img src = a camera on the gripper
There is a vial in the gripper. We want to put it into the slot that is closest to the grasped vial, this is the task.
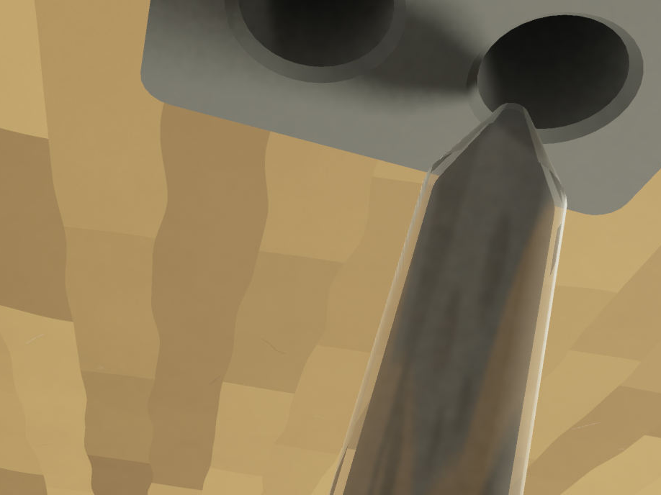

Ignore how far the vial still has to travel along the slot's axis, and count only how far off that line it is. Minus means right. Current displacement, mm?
6 mm
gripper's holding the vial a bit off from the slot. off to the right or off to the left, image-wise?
to the left
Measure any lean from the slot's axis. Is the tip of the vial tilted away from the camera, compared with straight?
Yes
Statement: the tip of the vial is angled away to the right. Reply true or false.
true
